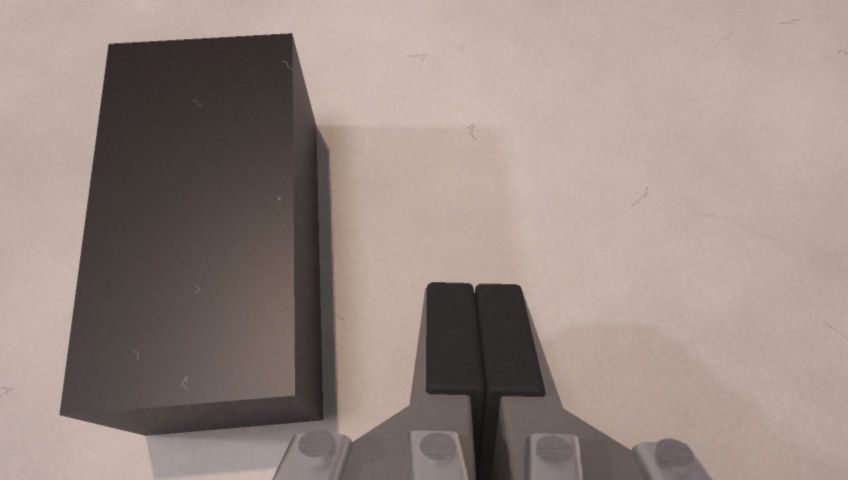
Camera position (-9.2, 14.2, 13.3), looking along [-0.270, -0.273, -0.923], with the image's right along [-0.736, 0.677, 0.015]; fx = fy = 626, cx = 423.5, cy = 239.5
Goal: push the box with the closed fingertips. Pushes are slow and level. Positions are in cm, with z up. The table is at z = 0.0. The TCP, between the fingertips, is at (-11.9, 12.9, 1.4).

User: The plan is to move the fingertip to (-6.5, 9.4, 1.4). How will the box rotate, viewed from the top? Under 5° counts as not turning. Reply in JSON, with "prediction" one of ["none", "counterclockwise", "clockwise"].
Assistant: {"prediction": "clockwise"}
